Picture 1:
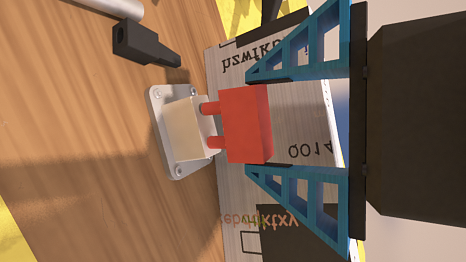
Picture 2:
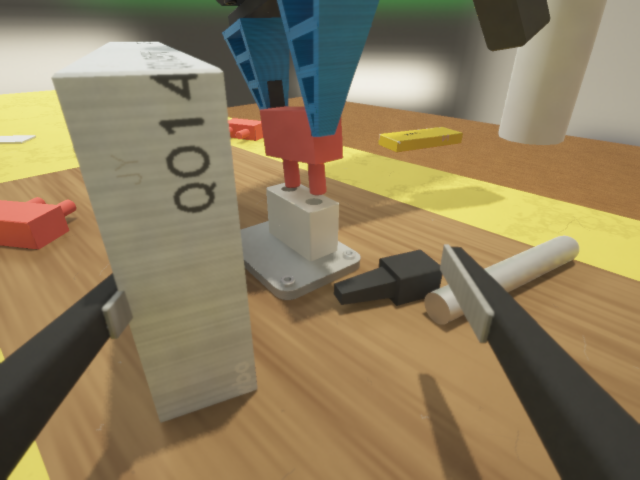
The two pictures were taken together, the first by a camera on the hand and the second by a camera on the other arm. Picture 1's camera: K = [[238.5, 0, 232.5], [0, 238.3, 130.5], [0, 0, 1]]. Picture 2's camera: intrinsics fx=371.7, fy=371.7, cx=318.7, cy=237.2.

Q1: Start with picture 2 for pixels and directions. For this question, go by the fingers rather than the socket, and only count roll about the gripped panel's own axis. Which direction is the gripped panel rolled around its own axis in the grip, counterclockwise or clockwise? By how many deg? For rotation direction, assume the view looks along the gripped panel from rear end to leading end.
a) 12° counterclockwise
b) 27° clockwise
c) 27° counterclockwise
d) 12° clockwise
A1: a

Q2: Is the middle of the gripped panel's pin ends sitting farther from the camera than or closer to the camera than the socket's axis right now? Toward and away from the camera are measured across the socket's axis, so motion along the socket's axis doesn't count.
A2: Farther

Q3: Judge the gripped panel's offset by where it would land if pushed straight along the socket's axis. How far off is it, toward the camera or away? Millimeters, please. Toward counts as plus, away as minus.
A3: -1.7 mm

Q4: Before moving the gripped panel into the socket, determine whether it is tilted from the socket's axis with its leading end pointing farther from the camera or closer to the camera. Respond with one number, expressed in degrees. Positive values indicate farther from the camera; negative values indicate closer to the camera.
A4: -6

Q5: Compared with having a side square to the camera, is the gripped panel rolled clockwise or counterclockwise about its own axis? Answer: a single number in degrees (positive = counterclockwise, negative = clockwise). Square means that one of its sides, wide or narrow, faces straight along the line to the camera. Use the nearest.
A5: 36

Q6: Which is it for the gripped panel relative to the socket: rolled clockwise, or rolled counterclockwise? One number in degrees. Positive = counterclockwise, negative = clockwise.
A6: 1

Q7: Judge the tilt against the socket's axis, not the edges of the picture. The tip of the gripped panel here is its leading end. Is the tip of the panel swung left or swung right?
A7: It's swung right.

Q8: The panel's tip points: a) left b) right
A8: b
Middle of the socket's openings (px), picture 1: [207, 125]
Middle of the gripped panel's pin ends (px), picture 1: [207, 125]
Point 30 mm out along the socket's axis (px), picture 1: [253, 114]
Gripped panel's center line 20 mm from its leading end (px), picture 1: [238, 124]
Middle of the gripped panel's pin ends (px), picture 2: [305, 189]
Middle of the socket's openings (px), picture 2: [301, 194]
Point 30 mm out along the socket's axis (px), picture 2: [299, 127]
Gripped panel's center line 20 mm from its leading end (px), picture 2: [301, 145]
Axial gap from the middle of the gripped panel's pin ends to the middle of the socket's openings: 1.8 mm
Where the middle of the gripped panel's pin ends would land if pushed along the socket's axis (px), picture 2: [305, 193]
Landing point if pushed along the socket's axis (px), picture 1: [204, 126]
